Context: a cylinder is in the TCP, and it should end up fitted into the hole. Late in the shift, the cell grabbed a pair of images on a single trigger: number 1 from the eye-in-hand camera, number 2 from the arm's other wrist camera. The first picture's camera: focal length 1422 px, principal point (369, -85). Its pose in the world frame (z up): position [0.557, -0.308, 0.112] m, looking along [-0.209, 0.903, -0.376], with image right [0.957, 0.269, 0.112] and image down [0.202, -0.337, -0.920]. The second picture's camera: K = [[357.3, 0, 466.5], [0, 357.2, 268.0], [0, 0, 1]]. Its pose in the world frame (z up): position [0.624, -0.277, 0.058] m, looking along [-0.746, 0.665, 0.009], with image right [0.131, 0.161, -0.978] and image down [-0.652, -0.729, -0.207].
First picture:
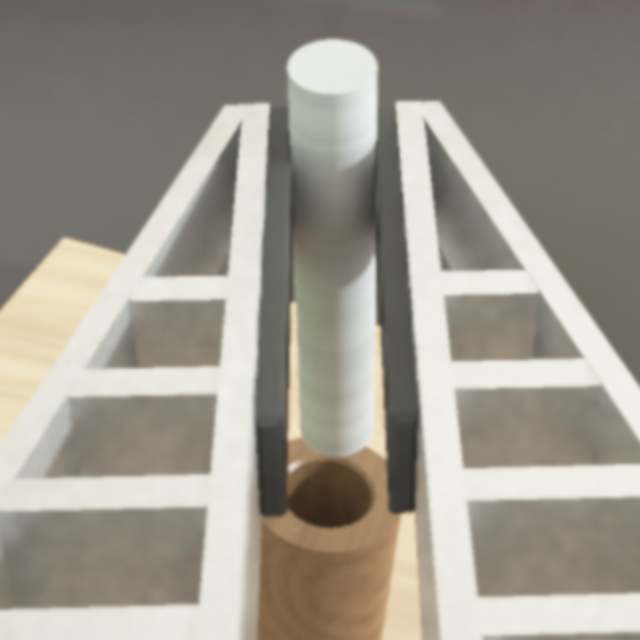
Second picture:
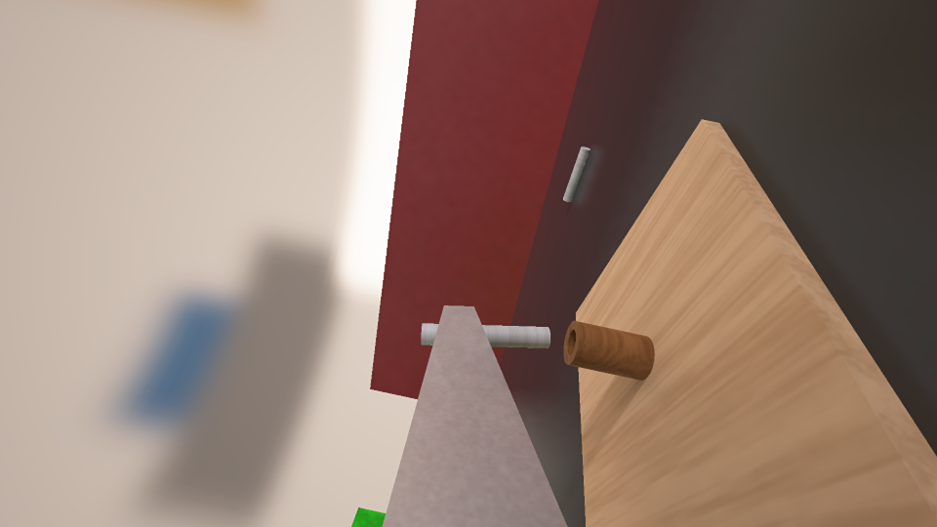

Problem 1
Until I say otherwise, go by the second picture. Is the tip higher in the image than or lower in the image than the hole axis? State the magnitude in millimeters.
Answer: 0.0 mm

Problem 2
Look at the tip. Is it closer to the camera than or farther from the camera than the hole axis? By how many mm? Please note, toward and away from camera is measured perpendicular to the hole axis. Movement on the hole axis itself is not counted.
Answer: Closer, 0.1 mm

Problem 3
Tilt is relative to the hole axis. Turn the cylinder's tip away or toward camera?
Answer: toward

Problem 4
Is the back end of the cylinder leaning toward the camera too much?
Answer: Yes

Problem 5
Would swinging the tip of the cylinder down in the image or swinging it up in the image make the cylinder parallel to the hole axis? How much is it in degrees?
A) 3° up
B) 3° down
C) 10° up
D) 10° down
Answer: D

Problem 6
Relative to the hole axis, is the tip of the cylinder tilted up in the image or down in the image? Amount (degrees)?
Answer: Up, 10°
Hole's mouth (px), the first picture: (327, 490)
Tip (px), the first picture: (336, 425)
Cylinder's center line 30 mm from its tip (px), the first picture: (333, 129)
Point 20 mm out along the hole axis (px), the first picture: (353, 288)
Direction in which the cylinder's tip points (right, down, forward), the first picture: [0.00, 0.86, 0.51]
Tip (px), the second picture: (547, 337)
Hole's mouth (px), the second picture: (570, 342)
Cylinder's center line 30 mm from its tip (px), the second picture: (441, 334)
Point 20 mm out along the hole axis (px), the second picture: (501, 327)
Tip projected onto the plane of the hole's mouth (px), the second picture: (570, 342)
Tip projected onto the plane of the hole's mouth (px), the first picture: (328, 491)
